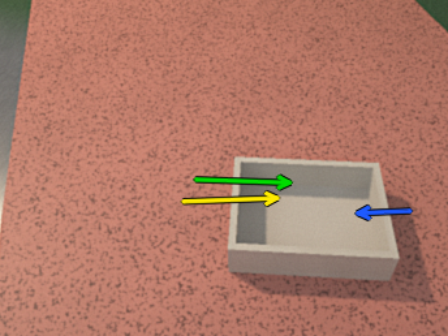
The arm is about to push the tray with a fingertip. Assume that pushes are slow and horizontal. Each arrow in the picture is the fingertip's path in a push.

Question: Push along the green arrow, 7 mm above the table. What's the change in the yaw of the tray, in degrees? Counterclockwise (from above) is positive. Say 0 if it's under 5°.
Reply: -28
